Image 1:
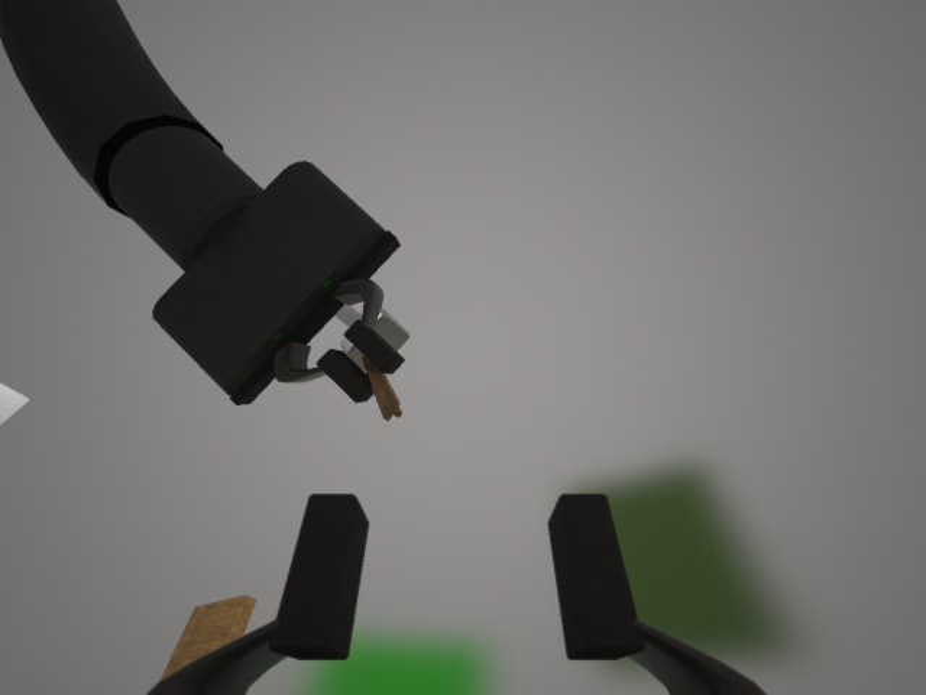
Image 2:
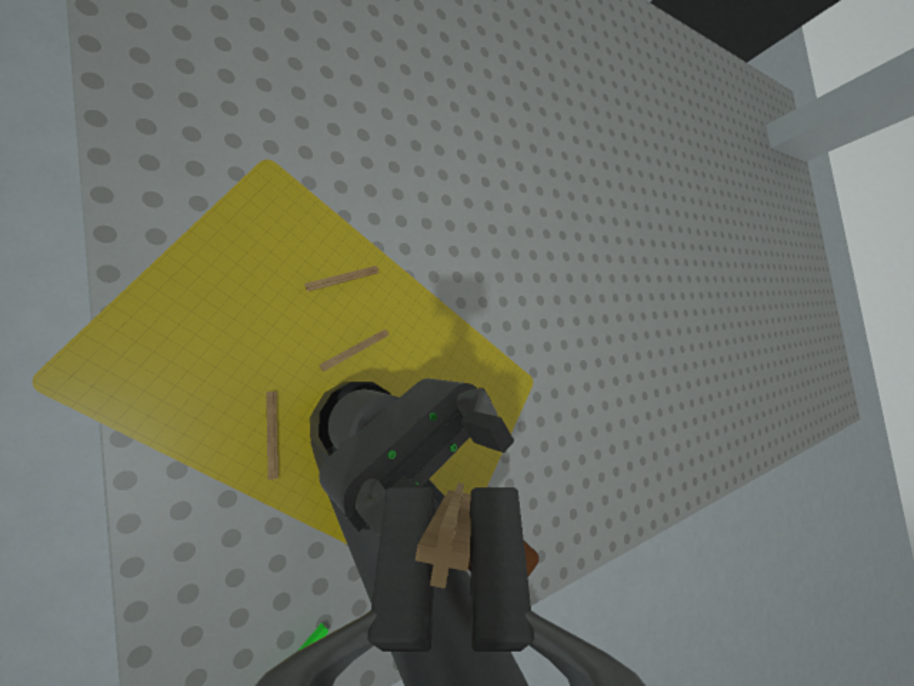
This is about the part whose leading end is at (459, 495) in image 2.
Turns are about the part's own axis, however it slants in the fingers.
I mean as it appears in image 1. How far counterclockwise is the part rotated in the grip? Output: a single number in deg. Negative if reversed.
+10

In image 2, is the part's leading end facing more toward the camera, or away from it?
Away
